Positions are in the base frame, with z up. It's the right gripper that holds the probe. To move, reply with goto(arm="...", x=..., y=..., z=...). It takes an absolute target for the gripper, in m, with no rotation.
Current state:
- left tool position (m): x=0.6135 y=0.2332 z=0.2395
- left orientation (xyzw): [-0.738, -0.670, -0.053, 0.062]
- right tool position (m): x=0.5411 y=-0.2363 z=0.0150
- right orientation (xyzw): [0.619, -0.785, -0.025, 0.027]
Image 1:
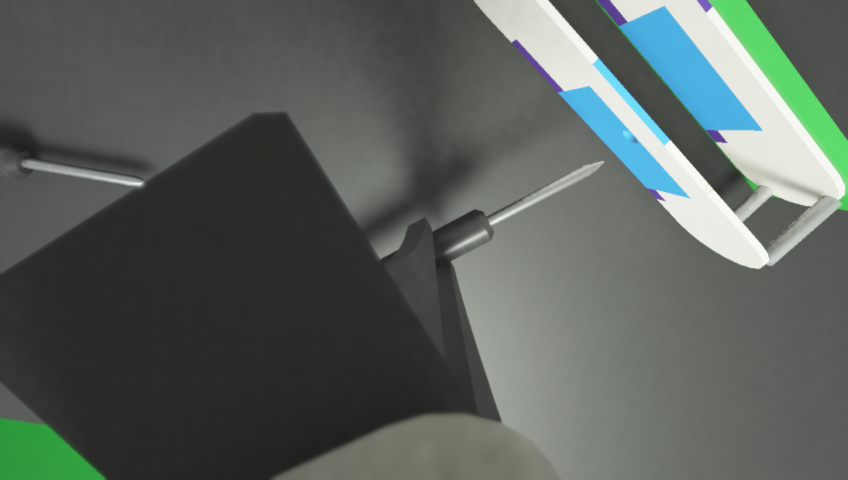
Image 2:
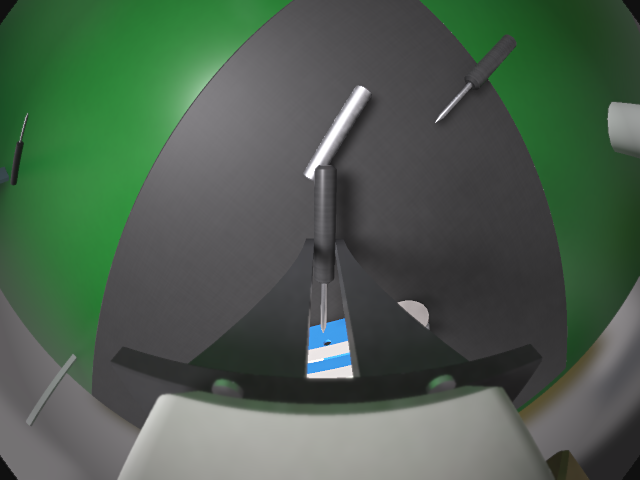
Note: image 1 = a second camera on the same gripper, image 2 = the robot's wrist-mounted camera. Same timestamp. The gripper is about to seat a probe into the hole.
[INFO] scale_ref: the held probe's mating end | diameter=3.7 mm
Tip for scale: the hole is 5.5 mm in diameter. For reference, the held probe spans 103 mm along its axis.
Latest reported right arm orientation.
[0.619, -0.785, -0.025, 0.027]
